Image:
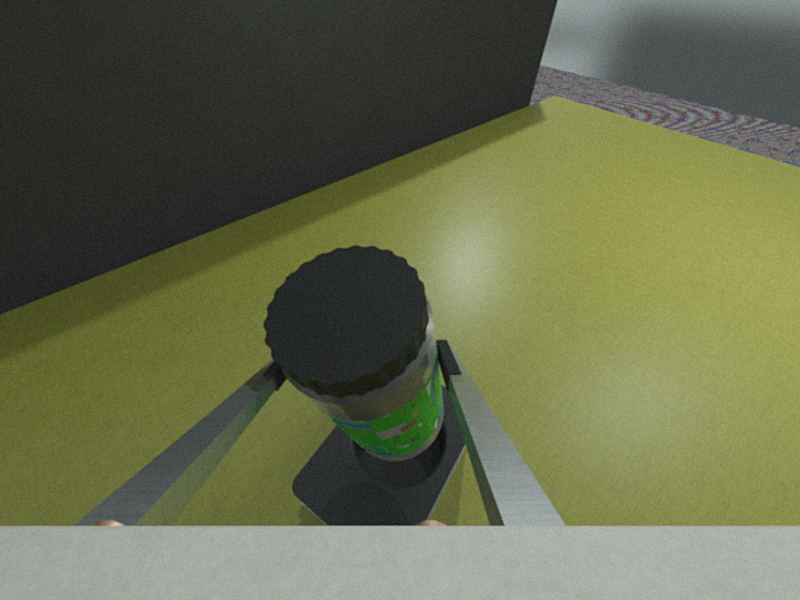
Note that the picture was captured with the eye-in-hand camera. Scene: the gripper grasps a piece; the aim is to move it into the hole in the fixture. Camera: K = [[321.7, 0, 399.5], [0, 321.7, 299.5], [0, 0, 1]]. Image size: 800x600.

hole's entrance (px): x=398, y=433
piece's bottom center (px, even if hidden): x=396, y=409
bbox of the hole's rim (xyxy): [352, 391, 443, 485]
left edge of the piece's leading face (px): x=353, y=412
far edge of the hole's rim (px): x=397, y=391
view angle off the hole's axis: 18 degrees
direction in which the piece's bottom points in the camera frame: [0.15, 0.58, 0.80]
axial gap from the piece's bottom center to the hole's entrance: 44.3 mm
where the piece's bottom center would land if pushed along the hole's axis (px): x=397, y=433

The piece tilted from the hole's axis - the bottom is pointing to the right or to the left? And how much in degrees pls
right, 8 degrees

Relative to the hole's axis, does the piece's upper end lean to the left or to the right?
left

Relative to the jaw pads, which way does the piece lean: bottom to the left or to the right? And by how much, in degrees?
right, 8 degrees

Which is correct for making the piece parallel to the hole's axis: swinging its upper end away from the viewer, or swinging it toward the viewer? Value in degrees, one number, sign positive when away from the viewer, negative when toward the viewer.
5

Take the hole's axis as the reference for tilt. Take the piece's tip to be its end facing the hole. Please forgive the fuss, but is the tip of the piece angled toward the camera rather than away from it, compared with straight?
No
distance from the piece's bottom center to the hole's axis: 1.0 mm
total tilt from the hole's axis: 10 degrees
